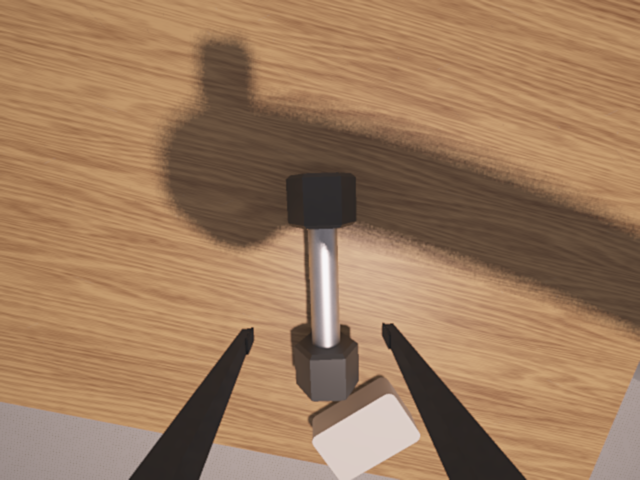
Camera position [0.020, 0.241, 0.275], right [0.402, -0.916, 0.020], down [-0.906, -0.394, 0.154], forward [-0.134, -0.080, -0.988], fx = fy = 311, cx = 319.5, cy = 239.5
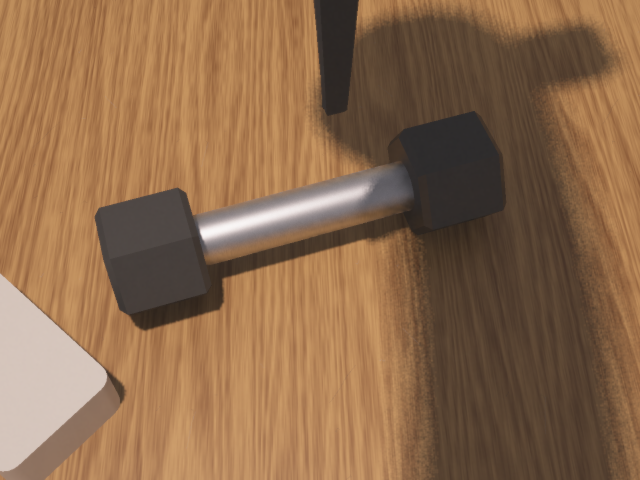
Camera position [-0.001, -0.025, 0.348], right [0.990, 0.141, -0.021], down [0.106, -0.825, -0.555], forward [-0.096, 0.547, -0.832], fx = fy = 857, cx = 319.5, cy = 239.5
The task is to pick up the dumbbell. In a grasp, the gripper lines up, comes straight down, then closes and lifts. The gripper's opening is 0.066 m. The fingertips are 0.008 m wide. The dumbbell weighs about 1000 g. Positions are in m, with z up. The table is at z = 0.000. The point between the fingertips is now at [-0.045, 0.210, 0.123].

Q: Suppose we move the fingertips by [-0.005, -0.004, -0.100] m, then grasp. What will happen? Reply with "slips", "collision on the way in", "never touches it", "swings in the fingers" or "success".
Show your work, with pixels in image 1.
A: Open fingertips: [279, 286] and [357, 283]
Their height above the table: 0.022 m
Way in: clear.
The fingers overlap it by 0.014 m from their tips.
Width at the pads: 0.023 m
Once gripped, the pads press on it head-on.
Weight: about 1000 g
Center of mass: [324, 285], 0.001 m horizontally from the middle of where it's gripped
The pads can hold that.
Answer: success

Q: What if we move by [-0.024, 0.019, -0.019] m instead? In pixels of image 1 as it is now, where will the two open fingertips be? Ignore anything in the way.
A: [215, 342] and [328, 338]

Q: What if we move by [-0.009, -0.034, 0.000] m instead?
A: [308, 372] and [432, 367]

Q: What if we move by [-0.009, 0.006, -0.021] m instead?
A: [245, 327] and [357, 323]

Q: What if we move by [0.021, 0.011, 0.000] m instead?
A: [248, 289] and [378, 284]

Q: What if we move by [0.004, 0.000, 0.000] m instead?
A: [256, 327] and [384, 322]

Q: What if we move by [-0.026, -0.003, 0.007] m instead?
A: [237, 386] and [367, 381]

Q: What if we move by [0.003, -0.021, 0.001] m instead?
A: [293, 345] and [420, 340]

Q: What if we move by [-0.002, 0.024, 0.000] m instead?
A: [208, 318] and [337, 314]
